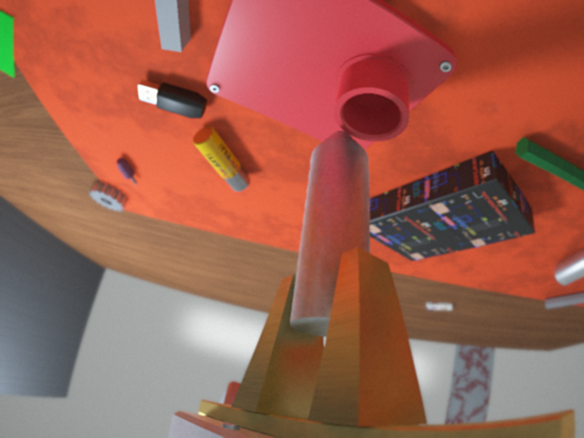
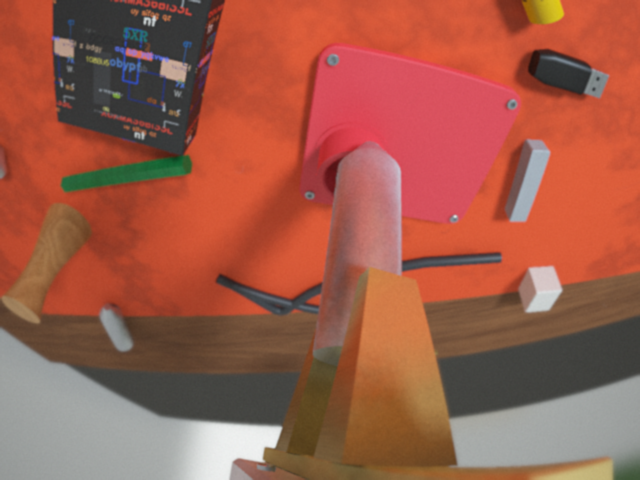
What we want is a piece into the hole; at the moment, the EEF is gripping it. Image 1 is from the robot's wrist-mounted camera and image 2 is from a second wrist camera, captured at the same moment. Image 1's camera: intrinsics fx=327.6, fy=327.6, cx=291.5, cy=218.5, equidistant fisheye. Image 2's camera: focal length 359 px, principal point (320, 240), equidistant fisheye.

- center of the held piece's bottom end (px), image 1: (340, 136)
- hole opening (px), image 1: (371, 116)
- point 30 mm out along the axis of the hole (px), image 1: (363, 182)
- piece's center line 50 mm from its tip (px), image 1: (335, 244)
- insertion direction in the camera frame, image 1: [0.22, -0.88, 0.43]
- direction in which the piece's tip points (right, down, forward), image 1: [0.12, -0.83, 0.54]
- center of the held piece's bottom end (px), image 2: (370, 148)
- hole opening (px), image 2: (352, 180)
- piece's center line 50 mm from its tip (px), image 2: (363, 266)
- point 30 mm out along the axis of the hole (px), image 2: (351, 235)
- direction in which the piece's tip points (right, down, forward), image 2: [0.12, -0.83, 0.54]
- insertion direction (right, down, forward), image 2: [0.07, -0.74, 0.67]
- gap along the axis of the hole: 0.7 mm
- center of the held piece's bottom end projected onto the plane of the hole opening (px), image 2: (370, 147)
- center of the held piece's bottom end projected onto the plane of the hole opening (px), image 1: (340, 135)
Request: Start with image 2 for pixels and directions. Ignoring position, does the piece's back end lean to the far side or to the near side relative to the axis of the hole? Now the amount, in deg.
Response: far side, 8 degrees
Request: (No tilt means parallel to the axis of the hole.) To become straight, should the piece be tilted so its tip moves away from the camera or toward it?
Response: It should be tilted so its tip moves away from the camera.
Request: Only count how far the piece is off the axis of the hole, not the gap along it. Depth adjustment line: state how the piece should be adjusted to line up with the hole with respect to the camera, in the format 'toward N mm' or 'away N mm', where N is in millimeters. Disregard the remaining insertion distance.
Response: away 15.6 mm
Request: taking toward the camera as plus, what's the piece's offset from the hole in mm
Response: +15.6 mm
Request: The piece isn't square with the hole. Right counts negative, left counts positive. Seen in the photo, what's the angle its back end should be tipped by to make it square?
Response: -4°
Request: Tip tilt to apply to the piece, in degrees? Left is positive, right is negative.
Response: +4°
